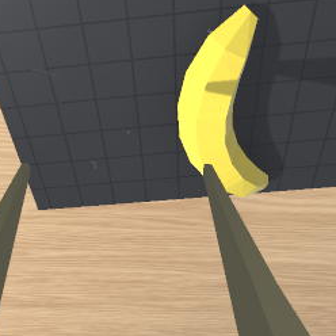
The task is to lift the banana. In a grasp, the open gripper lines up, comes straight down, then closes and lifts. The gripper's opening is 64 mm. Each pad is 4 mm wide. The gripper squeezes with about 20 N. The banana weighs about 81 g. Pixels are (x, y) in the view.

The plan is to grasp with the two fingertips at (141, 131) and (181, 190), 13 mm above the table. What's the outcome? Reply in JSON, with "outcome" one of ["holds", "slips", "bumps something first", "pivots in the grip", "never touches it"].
{"outcome": "never touches it"}
